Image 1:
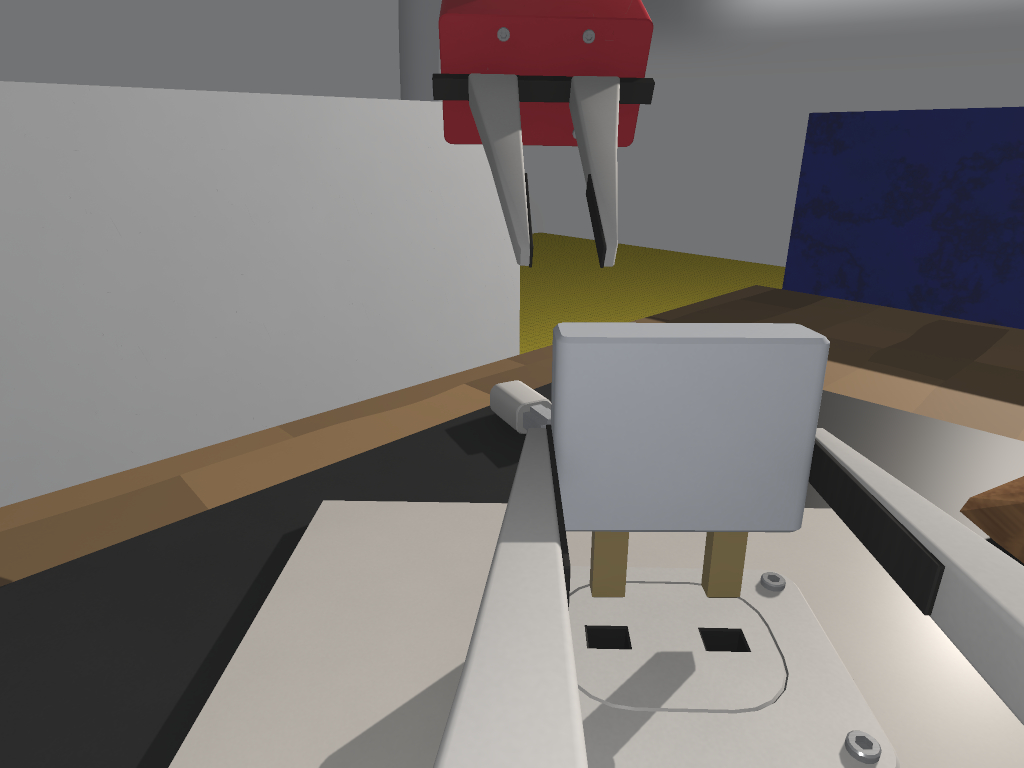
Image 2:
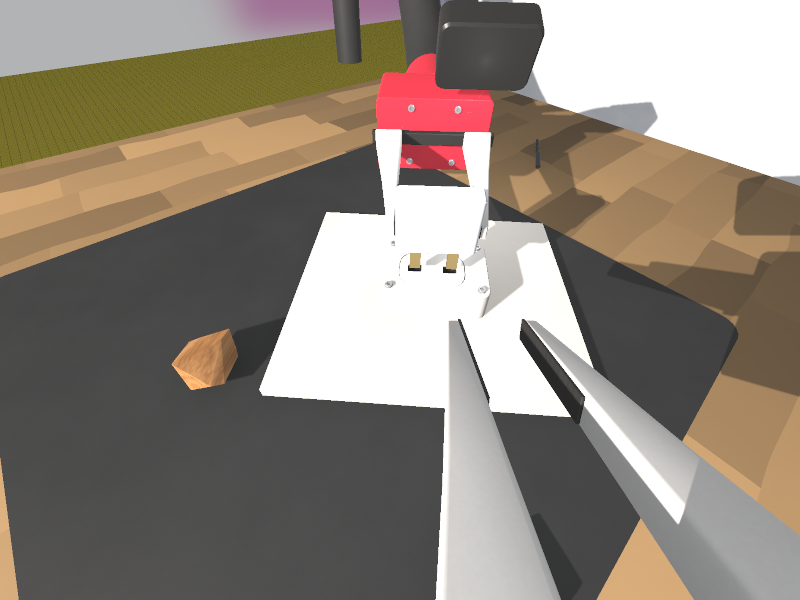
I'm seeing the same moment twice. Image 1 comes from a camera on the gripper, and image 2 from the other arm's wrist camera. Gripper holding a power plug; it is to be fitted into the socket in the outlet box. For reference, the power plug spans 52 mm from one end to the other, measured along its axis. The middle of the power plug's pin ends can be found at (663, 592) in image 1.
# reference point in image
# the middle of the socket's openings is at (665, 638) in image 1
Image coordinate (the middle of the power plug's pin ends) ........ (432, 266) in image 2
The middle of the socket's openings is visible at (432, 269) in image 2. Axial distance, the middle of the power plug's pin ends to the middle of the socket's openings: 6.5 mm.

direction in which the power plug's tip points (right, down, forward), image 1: [0.00, 0.96, 0.30]
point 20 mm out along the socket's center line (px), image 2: (434, 243)
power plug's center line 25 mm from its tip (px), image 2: (436, 235)
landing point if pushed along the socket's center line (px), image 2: (432, 274)
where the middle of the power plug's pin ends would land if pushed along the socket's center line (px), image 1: (660, 619)
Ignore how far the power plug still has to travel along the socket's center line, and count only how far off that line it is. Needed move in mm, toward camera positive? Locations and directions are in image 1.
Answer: 4.9 mm
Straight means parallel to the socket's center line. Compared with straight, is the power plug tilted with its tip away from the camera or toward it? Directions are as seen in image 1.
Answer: It's tilted with its tip toward the camera.
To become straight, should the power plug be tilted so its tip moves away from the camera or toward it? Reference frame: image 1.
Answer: It should be tilted so its tip moves away from the camera.
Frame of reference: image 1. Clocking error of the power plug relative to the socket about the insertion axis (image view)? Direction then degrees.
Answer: CCW 2 deg
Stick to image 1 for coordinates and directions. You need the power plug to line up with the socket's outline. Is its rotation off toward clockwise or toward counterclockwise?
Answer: It's off toward counterclockwise.
